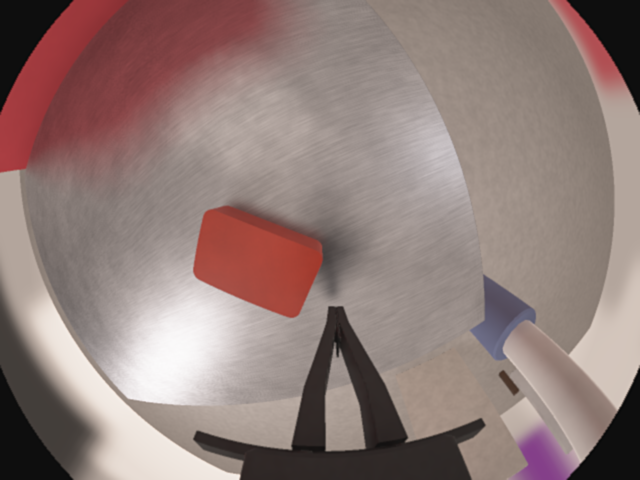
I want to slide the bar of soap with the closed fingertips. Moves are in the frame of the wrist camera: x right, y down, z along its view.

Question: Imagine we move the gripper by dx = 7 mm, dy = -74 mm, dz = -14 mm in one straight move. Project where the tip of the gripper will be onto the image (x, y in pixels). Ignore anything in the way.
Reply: (347, 220)

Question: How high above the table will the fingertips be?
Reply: 17 mm

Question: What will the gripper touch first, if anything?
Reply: Nothing

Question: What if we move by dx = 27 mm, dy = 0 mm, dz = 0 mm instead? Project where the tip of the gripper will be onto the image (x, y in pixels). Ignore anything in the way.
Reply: (368, 314)
